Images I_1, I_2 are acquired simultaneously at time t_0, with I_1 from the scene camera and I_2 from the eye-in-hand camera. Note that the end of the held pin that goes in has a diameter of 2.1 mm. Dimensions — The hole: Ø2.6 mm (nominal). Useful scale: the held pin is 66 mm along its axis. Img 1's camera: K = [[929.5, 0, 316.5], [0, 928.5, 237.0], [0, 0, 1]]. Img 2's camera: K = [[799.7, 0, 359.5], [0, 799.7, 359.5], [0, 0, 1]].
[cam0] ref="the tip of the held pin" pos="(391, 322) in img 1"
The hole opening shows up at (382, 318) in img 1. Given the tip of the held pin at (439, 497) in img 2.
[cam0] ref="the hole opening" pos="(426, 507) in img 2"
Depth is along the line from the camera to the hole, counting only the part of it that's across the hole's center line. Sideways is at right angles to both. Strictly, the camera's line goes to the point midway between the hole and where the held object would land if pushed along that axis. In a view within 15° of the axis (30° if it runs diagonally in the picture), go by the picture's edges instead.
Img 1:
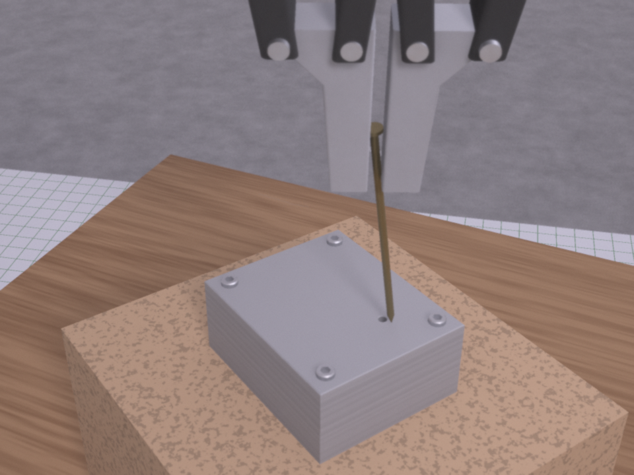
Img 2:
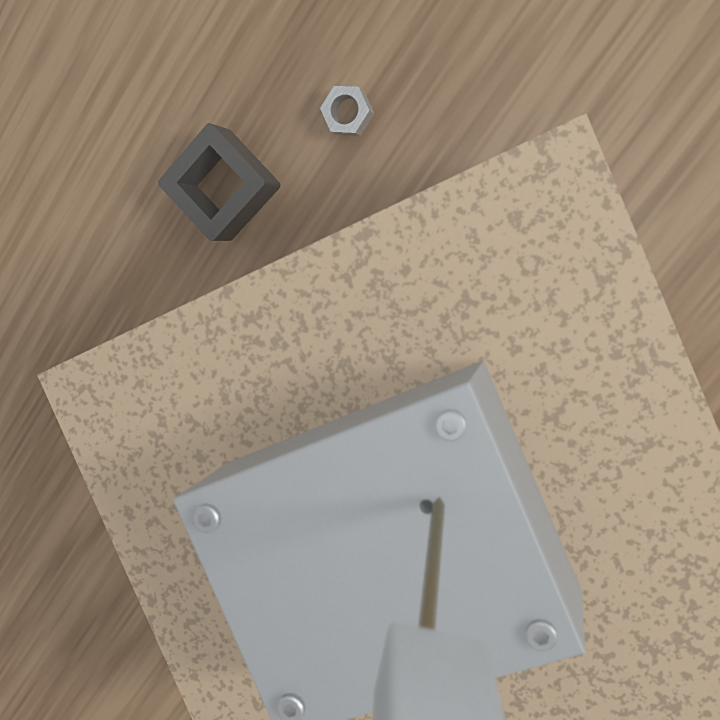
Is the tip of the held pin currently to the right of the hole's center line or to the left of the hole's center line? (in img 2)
right
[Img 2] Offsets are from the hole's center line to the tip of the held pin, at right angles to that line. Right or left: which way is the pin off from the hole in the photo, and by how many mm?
Right, 1.2 mm
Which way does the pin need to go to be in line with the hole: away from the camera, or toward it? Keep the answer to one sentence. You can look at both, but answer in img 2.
It needs to go away from the camera.
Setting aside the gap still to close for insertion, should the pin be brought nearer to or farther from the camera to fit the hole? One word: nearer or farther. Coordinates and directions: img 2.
farther
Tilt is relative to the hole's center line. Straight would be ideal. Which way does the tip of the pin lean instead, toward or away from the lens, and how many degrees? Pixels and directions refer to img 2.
Toward the lens, 5°
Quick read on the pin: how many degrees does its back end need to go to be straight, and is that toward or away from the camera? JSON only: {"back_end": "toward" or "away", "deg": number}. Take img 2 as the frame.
{"back_end": "toward", "deg": 5}
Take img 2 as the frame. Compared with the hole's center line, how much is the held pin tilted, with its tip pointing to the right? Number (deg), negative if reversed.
-9
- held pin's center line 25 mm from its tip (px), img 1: (385, 257)
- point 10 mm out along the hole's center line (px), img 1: (384, 290)
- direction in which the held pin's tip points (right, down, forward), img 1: [0.12, 0.75, 0.66]
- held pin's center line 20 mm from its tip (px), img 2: (433, 559)
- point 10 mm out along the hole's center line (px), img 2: (415, 527)
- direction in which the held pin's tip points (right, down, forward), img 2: [0.14, -0.29, 0.95]
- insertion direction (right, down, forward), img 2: [0.25, -0.14, 0.96]
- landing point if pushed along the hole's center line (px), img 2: (439, 497)
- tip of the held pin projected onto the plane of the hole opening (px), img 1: (391, 322)
